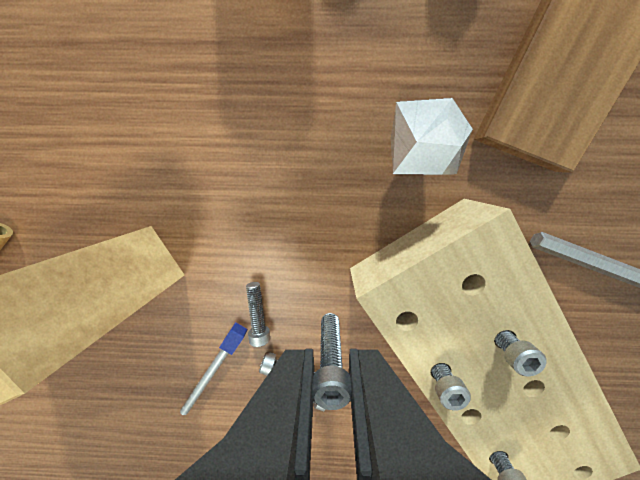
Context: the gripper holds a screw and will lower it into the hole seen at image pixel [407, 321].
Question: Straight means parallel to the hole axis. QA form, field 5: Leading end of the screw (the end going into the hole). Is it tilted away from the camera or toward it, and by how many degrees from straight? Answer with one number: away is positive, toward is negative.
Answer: -7°
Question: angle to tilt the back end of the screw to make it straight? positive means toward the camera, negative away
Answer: +7°
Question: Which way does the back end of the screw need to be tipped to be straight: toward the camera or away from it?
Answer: The back end needs to be tipped toward the camera.
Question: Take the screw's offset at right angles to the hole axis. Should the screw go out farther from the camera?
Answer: Yes
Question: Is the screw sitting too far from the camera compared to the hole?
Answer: No
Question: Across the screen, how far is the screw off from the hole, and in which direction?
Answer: 24.3 mm to the left
